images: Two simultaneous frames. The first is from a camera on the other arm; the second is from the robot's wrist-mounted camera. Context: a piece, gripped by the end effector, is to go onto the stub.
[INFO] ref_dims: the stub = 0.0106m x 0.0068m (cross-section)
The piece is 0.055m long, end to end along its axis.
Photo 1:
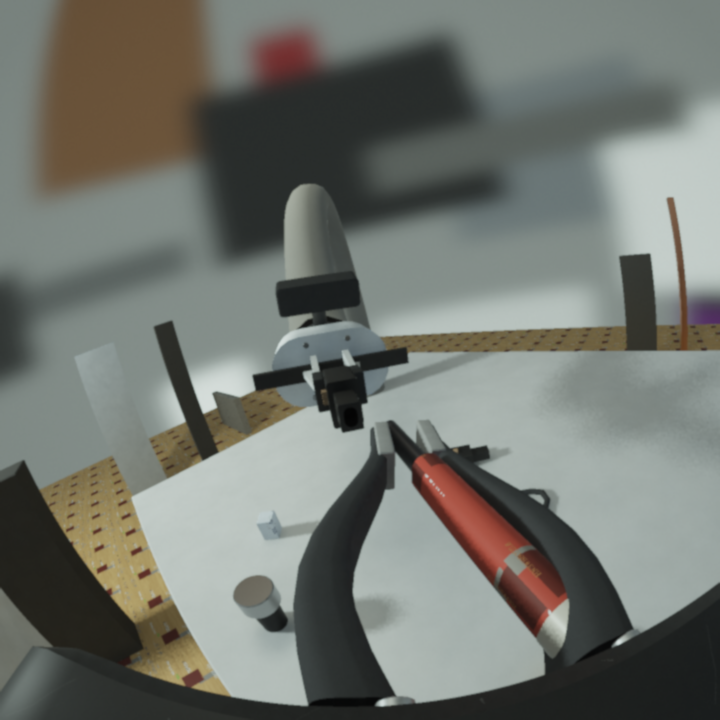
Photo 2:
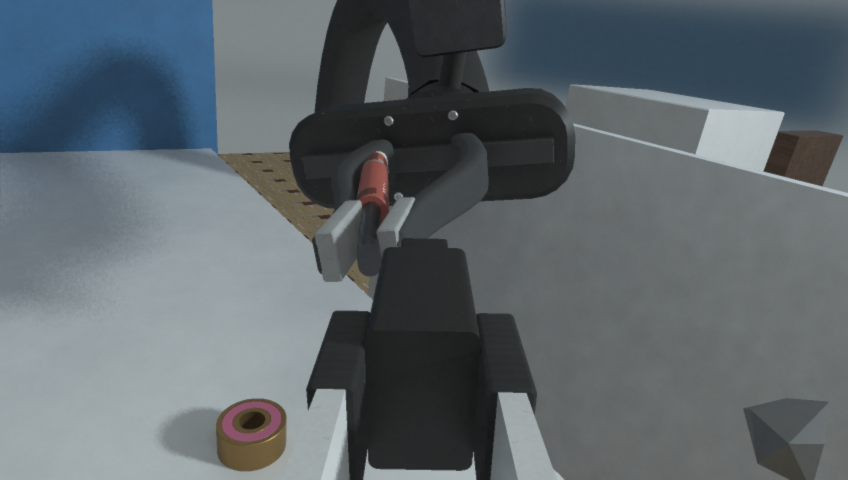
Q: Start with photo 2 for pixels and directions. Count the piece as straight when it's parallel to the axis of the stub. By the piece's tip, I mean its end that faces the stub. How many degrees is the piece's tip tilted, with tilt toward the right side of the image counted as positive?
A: 5°

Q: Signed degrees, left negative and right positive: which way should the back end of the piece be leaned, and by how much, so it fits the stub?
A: +5°

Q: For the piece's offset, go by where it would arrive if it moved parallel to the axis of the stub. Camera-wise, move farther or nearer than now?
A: Farther

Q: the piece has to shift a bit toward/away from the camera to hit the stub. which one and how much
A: away, 4.2 mm

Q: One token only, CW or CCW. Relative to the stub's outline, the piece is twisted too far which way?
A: CW

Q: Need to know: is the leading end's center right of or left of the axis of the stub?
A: right

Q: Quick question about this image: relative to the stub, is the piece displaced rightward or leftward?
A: It's displaced rightward.

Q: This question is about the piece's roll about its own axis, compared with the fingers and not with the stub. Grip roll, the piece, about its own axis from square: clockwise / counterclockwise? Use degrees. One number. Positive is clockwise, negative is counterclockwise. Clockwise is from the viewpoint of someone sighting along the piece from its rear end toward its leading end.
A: 0
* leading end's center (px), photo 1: [351, 417]
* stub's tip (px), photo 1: [389, 430]
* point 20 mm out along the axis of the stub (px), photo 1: [377, 416]
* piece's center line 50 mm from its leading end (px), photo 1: [339, 389]
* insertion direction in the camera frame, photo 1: [0.25, 0.18, -0.95]
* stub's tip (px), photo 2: [368, 260]
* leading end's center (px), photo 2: [424, 265]
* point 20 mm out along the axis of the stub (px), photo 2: [366, 291]
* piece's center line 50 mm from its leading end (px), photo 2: [421, 386]
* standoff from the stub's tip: 15.1 mm
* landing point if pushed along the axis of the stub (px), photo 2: [420, 244]
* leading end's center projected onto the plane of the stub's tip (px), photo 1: [358, 428]
